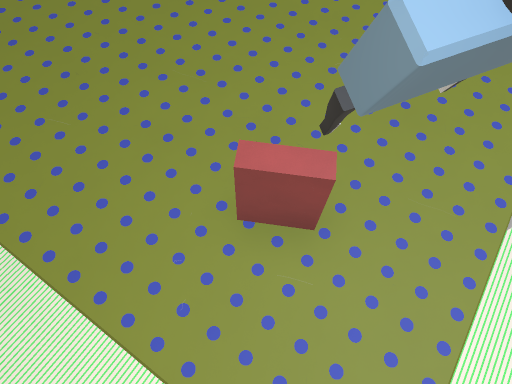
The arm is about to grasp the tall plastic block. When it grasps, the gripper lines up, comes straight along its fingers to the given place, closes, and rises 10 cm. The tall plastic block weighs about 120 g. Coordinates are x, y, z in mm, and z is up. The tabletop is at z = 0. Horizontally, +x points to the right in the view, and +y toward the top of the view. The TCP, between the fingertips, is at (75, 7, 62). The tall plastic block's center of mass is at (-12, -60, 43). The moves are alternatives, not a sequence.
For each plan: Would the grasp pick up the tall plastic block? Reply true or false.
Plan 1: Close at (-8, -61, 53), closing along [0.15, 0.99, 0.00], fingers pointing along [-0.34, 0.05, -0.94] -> true
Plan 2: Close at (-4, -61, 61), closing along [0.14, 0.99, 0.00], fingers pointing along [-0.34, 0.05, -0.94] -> true
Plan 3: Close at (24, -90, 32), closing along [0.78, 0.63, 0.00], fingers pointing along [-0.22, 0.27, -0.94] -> false
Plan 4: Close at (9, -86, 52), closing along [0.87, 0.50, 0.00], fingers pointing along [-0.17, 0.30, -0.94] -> false
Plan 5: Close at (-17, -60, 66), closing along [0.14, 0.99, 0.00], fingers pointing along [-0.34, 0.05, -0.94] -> true
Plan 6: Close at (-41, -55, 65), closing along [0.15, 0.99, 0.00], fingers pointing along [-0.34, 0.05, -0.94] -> true
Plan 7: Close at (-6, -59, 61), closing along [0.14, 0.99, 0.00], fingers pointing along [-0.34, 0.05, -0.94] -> true
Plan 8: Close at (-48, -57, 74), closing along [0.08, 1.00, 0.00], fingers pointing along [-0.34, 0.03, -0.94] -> true
